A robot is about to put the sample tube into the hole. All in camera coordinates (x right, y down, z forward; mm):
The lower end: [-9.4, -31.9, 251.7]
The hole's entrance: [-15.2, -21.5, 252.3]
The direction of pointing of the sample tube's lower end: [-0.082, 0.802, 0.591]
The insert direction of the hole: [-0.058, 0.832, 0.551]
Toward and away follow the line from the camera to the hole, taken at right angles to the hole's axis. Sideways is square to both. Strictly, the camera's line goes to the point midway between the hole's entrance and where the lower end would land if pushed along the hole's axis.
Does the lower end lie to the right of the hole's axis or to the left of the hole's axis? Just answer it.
right
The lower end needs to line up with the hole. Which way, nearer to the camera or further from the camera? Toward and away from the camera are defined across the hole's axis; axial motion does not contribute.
nearer
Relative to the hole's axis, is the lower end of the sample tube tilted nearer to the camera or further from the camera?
further
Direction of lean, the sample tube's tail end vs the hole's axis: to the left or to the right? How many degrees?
1 degree right
